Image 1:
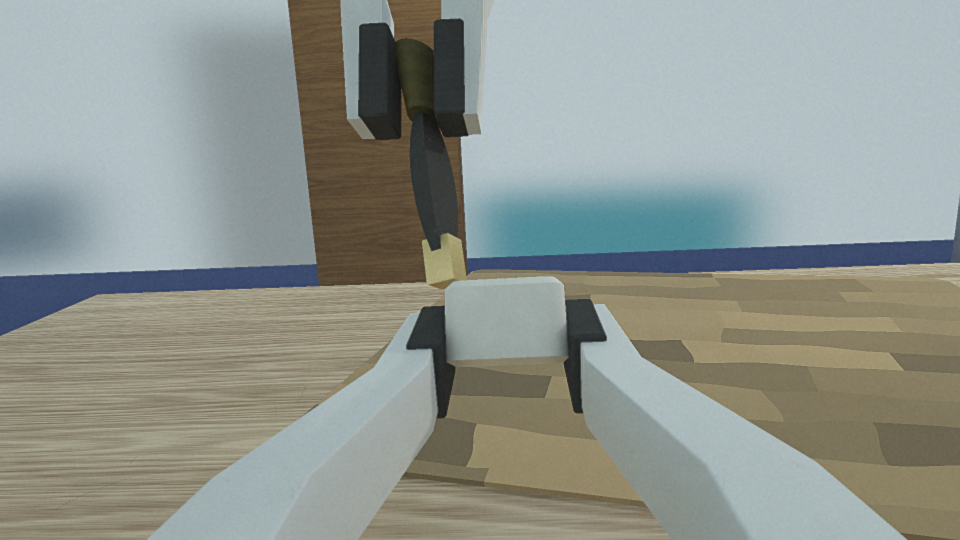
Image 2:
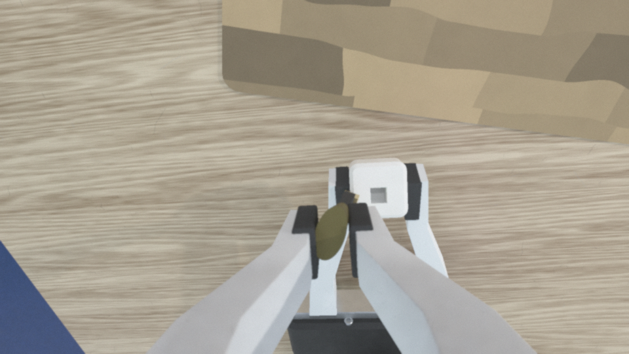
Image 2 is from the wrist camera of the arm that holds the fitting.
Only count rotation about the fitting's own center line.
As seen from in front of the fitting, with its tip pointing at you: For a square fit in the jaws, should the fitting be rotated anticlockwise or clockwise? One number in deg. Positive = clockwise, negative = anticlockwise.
21

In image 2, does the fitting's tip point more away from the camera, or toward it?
Away
